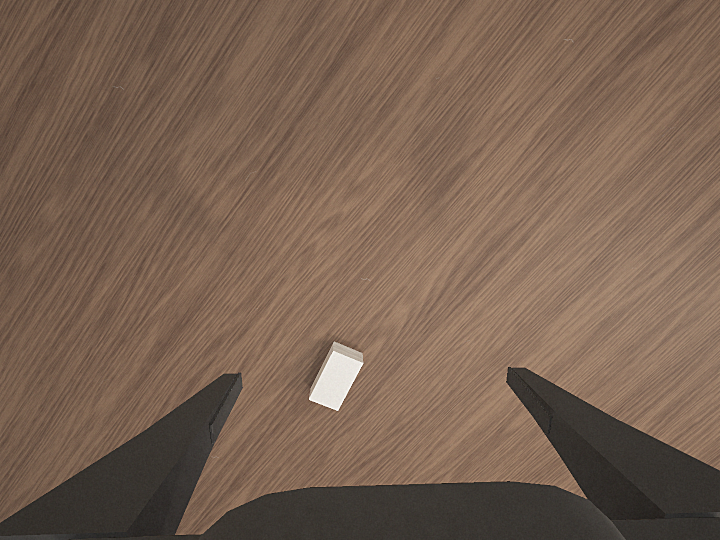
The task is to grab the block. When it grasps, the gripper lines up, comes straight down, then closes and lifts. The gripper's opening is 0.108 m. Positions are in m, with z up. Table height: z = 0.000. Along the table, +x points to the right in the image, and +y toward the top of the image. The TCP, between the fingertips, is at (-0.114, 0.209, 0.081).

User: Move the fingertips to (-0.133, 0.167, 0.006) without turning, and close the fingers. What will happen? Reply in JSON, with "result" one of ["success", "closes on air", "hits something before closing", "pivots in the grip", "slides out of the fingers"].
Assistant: {"result": "success"}

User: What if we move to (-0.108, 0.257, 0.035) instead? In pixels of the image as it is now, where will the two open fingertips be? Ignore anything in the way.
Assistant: (274, 241) and (488, 239)

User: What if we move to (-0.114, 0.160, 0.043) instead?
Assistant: (271, 418) and (466, 414)
